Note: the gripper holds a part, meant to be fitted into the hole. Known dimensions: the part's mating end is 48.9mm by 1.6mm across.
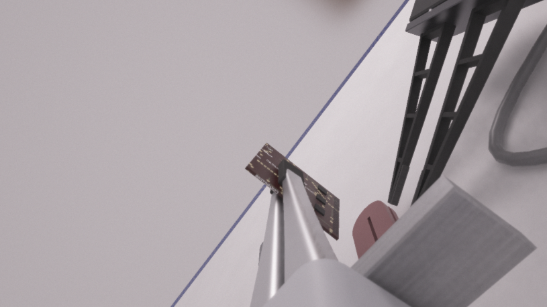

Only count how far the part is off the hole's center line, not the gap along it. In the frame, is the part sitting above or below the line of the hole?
Below
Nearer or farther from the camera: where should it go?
farther
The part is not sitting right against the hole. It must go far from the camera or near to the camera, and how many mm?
Far from the camera, by 5.1 mm.
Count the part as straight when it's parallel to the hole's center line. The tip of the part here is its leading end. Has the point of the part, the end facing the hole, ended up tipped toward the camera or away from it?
Toward the camera
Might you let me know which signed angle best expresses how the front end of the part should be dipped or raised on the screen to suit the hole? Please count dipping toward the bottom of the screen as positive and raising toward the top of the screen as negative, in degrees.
-2°
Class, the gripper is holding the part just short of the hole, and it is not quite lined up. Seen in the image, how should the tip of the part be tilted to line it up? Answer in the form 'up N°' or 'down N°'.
up 2°
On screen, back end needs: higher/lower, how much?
Lower, 2°
